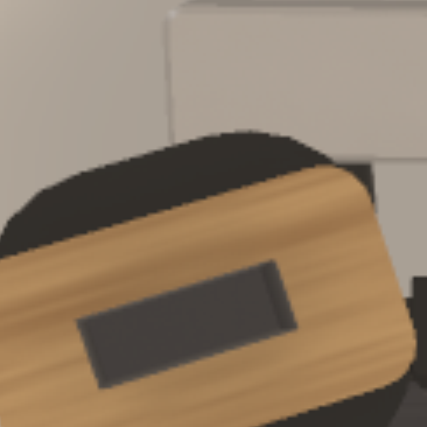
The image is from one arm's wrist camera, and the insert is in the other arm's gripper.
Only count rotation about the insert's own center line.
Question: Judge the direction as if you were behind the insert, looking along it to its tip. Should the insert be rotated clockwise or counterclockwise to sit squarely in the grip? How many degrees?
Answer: 17.5 degrees counterclockwise
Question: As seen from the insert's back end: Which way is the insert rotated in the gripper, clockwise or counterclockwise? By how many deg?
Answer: 17.5 degrees clockwise
